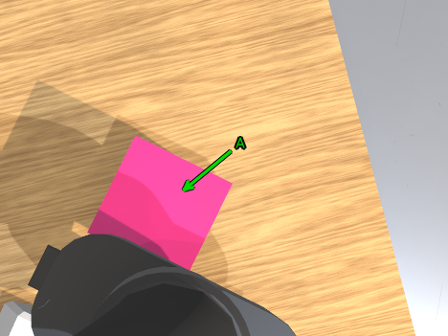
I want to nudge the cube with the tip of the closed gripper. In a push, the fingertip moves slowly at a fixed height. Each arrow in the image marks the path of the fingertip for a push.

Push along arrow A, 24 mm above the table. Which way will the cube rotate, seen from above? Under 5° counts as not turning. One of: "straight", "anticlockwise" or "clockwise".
straight
